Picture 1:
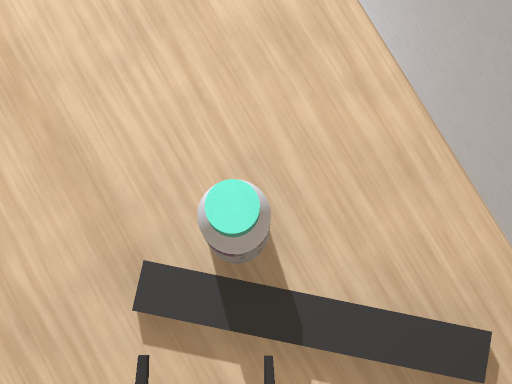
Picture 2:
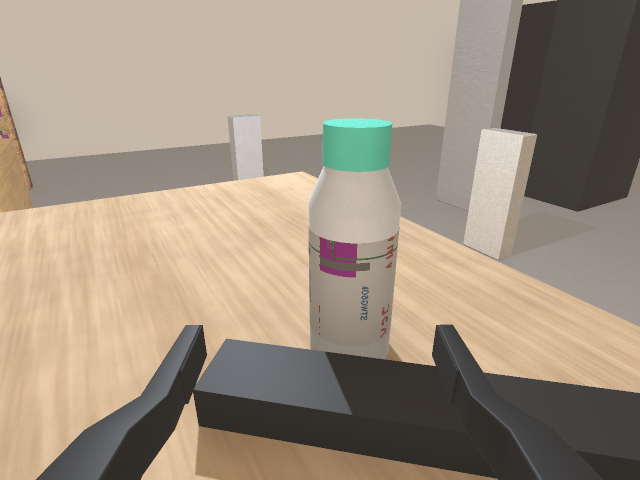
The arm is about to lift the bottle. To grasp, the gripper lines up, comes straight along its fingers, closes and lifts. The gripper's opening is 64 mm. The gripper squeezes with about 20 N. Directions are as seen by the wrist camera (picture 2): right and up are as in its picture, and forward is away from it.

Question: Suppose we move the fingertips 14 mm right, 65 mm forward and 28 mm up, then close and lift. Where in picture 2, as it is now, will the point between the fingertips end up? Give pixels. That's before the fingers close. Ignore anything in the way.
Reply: [351, 240]

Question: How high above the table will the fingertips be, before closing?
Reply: 61 mm

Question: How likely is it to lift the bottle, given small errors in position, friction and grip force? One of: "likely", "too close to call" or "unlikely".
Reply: likely
